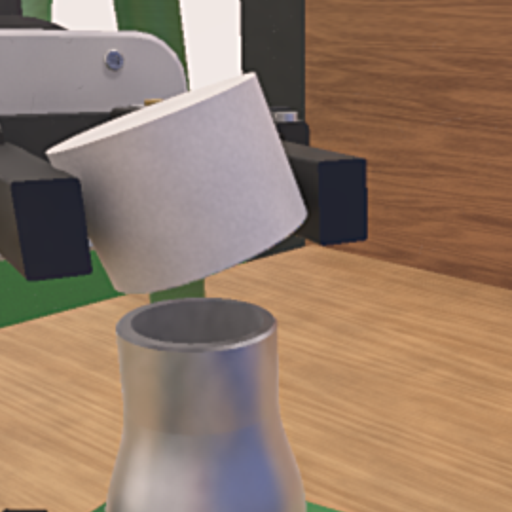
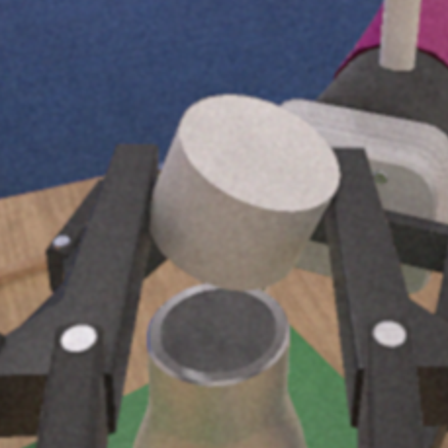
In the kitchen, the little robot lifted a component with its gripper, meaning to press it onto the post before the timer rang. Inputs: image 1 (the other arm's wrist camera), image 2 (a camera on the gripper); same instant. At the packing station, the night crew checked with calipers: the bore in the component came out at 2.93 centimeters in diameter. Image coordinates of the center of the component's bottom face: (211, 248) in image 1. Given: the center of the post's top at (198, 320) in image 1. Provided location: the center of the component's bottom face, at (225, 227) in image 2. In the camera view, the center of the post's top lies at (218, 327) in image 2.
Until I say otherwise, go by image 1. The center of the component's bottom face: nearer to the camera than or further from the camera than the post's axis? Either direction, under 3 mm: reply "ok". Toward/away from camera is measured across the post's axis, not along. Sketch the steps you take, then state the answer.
Image 1: lower end at (211, 248), post at (198, 320)
Image 2: lower end at (225, 227), post at (218, 327)
Let g be the gap along the axis, d the offset away from image 1's camera, and s the offset to the right in image 1
s ≈ 2.8 mm
In image 1 it looks 11.2 mm out along the axis: 0.94 g + 0.33 d = 11.2
In image 2 it looks 19.1 mm out along the axis: 0.73 g - 0.63 d + 0.25 s = 19.1
Solving: g = 15.8 mm, d = -10.9 mm
Final answer: nearer
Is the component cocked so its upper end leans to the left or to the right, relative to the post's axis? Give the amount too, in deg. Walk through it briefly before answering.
Lower end at (211, 248)
20 mm back along its center line: (156, 122)
If it were straight, that would be at (205, 114)
The difference has a component of 49.5 px to the left
At about 7.01 px/mm, that's 49.5 / 7.01 = 7.1 mm
Its upper end leans asin(7.1 / 20) = 21° that way, so its lower end points to the right
Final answer: 21° left
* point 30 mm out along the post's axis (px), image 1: (188, 143)
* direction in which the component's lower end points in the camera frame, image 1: [0.31, 0.84, 0.45]
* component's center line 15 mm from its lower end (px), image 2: (250, 173)
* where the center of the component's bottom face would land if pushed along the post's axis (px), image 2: (225, 289)
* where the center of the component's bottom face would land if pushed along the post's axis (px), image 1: (215, 341)
